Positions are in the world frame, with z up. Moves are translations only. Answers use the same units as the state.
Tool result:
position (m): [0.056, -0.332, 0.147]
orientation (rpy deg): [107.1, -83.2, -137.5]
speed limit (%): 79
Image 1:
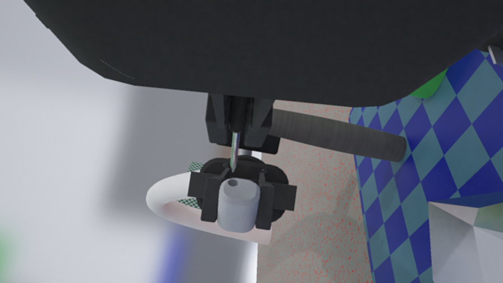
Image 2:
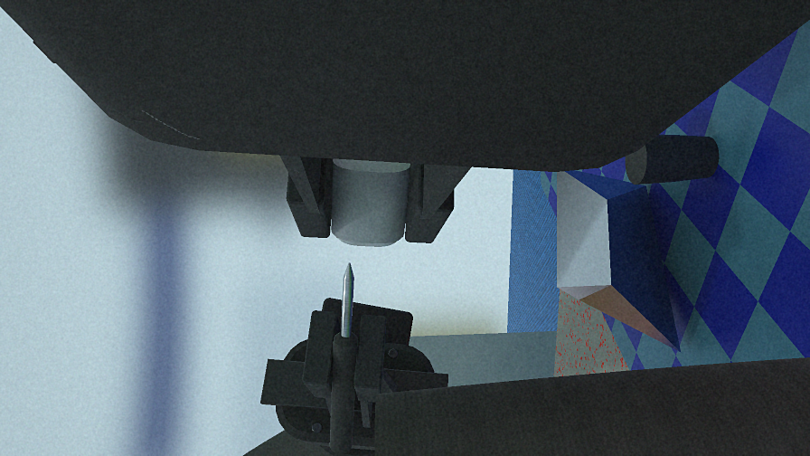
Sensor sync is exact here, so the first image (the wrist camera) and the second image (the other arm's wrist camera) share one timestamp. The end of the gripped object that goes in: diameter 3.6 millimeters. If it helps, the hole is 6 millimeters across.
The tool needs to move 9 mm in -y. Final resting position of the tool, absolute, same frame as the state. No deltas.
[0.056, -0.341, 0.147]
